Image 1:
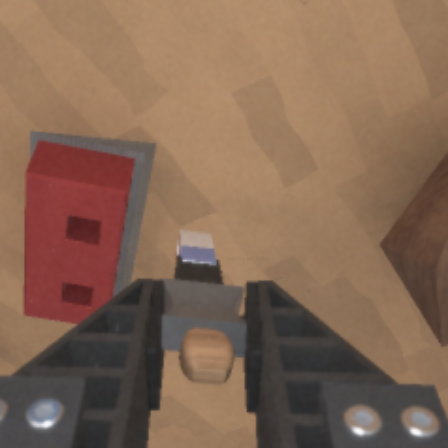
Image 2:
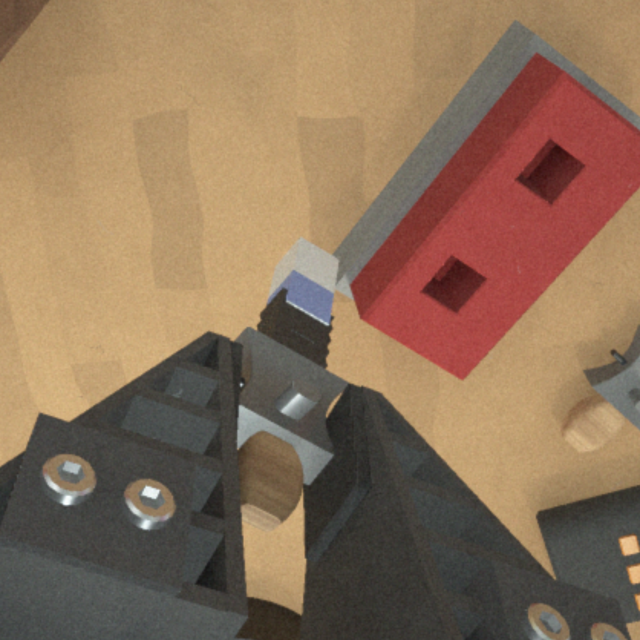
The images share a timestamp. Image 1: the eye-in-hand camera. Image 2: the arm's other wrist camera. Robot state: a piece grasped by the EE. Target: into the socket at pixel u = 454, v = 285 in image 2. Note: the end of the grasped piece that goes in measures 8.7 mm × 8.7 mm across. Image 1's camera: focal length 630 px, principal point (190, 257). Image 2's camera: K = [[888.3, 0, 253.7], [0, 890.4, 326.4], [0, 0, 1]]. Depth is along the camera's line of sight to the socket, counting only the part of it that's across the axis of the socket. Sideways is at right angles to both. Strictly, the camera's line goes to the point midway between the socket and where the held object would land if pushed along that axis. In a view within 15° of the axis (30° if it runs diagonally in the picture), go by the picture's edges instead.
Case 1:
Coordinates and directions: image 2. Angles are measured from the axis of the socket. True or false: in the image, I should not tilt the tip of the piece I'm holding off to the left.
False
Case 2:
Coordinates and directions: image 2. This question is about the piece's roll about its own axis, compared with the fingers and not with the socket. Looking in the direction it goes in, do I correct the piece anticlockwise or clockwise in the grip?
anticlockwise
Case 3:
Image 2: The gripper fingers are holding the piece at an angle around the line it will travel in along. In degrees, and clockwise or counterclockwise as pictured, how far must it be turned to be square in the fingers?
8 degrees, counterclockwise
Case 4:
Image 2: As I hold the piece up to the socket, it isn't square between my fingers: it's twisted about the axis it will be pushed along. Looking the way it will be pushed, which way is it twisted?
Clockwise
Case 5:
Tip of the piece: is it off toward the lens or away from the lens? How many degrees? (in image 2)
Toward the lens, 7°
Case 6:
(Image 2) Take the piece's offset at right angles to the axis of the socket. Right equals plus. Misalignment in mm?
-24.6 mm
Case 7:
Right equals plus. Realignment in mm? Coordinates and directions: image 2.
24.6 mm
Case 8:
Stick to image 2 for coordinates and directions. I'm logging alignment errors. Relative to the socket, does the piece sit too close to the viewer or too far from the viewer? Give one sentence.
It sits too close to the viewer.
